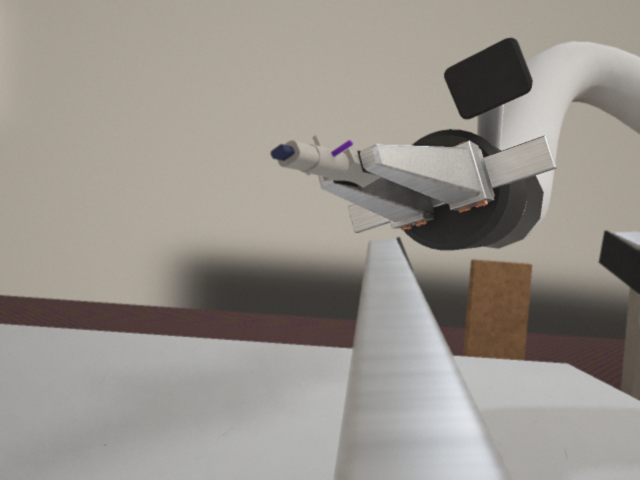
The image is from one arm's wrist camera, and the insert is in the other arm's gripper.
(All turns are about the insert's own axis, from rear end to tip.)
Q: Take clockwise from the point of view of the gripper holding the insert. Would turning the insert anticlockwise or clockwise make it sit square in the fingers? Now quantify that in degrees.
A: 9.9° anticlockwise

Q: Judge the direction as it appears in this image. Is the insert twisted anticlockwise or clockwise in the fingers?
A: Anticlockwise

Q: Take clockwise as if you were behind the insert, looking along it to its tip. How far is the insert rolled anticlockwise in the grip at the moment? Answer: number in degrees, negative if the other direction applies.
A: -9.9
